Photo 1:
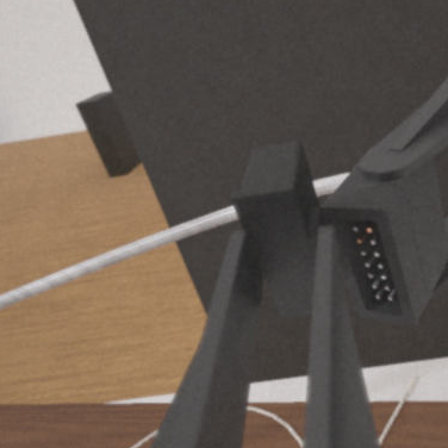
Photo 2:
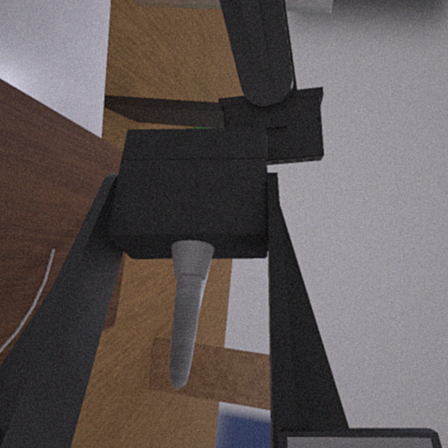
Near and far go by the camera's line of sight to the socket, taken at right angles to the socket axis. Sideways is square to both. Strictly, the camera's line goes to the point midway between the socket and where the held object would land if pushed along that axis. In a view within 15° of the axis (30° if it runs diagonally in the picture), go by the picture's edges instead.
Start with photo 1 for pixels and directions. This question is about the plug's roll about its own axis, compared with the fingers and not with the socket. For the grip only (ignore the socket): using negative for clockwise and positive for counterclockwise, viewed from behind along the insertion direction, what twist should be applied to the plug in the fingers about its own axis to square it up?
-5.8°
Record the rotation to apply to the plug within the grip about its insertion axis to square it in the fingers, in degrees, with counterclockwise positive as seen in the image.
-5.8°
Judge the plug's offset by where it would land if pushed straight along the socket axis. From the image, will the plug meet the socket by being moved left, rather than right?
No
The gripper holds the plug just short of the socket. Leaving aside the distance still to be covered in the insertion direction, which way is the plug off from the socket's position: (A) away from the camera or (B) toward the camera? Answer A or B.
B
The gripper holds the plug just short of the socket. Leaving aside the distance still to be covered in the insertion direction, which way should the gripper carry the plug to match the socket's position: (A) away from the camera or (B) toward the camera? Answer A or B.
A
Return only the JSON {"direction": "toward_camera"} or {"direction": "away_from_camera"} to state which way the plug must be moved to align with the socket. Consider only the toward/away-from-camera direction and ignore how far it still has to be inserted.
{"direction": "away_from_camera"}
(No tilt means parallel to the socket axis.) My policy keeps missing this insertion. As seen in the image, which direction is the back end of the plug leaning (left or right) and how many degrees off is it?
Right, 20.6 degrees
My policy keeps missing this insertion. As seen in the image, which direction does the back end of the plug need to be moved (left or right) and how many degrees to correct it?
Left, 20.6 degrees
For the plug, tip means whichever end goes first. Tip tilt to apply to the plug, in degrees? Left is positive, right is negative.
-20.6°
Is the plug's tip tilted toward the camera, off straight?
No.
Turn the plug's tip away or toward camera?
toward
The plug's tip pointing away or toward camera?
away
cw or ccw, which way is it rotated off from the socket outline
cw
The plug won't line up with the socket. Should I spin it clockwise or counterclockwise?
Spin it 6.0° counterclockwise.
